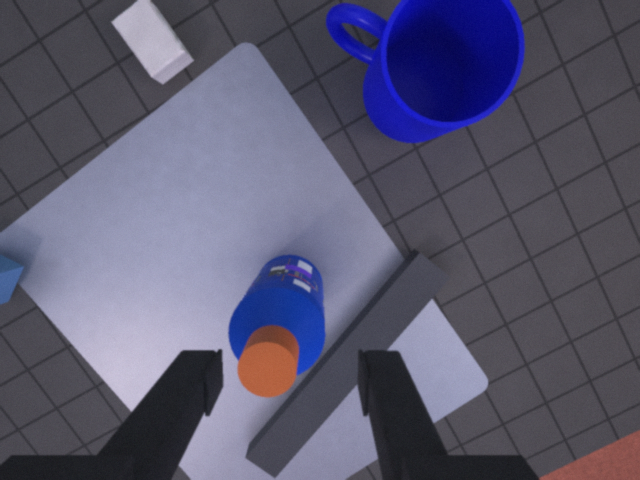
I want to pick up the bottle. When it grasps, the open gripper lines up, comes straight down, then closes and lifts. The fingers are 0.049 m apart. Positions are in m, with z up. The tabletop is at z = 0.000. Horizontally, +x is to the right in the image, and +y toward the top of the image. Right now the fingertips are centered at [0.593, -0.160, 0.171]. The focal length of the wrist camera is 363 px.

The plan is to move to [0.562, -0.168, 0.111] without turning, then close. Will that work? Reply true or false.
false

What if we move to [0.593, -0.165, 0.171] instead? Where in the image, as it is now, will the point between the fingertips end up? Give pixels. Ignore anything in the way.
[290, 379]

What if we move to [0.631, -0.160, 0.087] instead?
[365, 295]

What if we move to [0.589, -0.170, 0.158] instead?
[283, 373]

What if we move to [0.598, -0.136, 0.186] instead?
[302, 317]

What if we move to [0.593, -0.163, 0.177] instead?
[289, 384]

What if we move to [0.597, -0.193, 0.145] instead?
[305, 406]

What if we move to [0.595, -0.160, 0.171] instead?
[297, 367]

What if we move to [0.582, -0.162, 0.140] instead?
[273, 336]
